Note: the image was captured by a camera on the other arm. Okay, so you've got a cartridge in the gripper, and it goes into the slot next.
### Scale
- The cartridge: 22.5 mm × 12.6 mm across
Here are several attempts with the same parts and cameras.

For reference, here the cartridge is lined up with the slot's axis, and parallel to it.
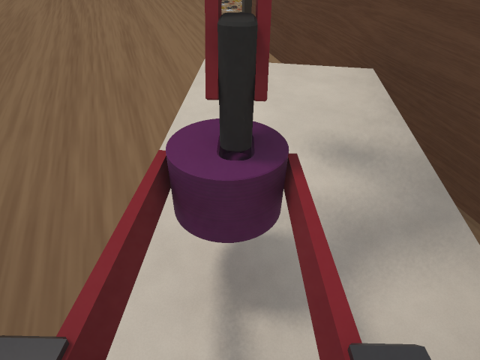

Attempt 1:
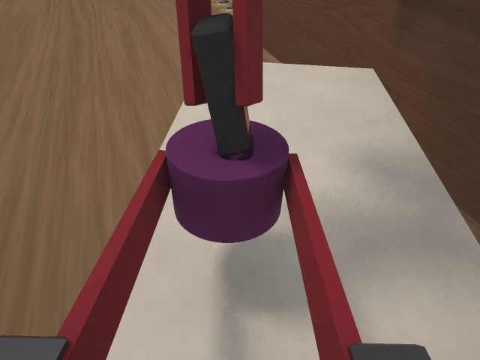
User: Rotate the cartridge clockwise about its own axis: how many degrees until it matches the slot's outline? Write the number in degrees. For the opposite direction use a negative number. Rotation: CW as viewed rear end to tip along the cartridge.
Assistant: -4

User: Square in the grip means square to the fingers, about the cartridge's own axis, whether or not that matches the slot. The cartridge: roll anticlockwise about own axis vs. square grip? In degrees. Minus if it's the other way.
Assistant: 15
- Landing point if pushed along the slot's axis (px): (235, 144)

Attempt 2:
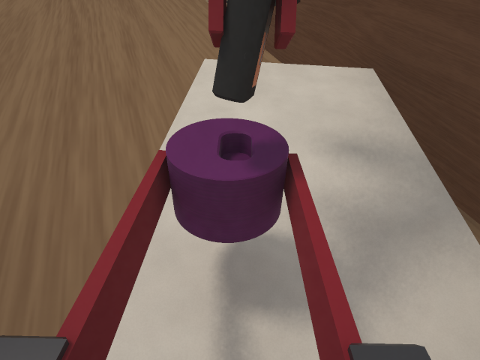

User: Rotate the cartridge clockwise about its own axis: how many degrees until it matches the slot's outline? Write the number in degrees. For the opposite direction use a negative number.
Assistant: -12

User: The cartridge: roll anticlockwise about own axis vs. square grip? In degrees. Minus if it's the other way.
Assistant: -11
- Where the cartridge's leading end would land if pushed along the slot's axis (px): (233, 153)

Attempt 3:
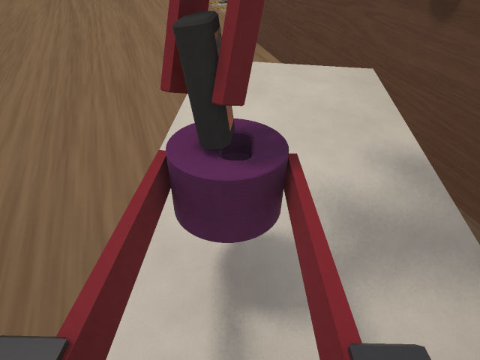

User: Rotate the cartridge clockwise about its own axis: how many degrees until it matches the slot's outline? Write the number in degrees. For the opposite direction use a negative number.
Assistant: -6

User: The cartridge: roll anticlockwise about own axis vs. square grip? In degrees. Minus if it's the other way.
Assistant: 23
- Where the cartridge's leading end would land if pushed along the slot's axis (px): (218, 143)

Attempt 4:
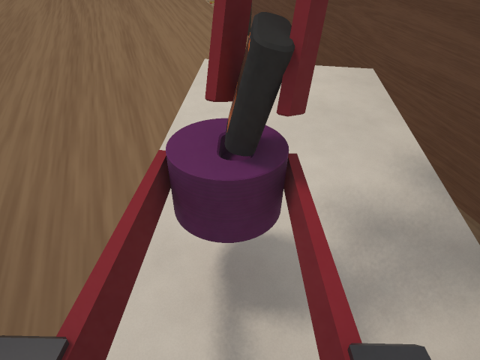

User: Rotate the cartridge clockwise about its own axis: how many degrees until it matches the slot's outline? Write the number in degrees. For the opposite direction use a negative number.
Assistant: 0

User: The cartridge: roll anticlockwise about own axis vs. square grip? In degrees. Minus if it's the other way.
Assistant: 27
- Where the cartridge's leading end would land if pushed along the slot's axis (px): (240, 145)

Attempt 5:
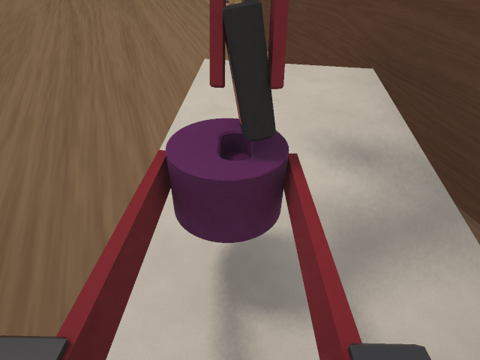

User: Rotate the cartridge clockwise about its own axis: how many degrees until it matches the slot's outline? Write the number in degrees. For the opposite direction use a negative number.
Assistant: 8

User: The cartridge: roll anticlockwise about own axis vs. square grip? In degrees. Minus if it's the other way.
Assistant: 7
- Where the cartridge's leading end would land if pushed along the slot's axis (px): (256, 145)

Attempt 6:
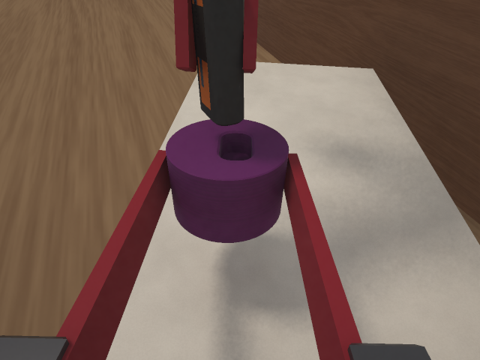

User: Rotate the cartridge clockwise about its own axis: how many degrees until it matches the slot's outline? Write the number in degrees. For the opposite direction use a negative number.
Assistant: 26

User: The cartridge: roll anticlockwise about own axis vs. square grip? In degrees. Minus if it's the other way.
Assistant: 26
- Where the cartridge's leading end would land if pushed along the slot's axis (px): (222, 142)
